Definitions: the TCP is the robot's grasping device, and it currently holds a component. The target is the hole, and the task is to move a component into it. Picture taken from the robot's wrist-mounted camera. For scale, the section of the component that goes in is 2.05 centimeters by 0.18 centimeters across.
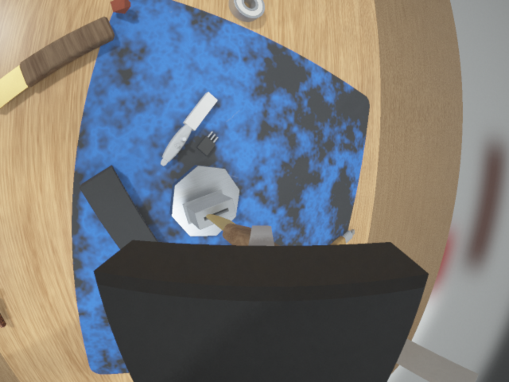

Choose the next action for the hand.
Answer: Twist the component 34 deg counterclockwise, as seen from its back end. Shift the component 2 mm right and 1 mm up in the image. Then push it straight in.
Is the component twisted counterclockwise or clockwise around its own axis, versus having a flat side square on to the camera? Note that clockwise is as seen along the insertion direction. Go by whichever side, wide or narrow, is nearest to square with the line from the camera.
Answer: counterclockwise
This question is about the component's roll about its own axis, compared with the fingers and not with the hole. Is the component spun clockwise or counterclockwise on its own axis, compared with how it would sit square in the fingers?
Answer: clockwise
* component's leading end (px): (214, 215)
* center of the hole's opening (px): (216, 214)
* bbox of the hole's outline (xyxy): [203, 207, 229, 221]
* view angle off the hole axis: 29 deg
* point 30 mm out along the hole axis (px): (234, 225)
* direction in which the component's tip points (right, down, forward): [-0.53, -0.21, 0.82]
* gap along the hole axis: 0 mm
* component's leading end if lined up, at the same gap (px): (216, 214)
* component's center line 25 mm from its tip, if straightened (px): (228, 224)
